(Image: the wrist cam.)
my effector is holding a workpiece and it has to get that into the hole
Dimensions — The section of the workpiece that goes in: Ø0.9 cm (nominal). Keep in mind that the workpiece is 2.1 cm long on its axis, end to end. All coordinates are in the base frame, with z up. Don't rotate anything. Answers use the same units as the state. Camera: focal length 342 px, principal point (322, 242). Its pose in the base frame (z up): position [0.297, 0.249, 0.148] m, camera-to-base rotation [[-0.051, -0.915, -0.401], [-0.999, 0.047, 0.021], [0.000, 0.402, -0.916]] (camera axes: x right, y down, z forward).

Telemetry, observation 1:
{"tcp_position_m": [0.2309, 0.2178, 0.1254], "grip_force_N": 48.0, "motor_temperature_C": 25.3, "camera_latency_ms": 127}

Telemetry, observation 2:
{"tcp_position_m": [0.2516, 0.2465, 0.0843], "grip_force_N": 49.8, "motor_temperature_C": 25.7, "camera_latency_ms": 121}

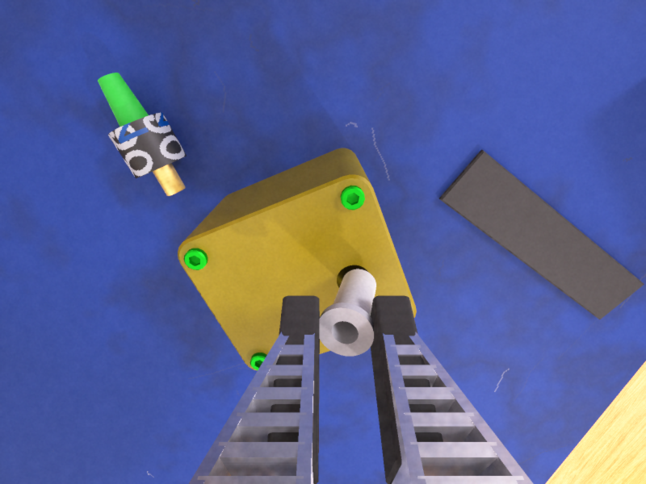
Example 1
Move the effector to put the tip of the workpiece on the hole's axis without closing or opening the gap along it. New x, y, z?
[0.2510, 0.2477, 0.0843]
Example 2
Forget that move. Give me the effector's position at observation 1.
[0.2309, 0.2178, 0.1254]
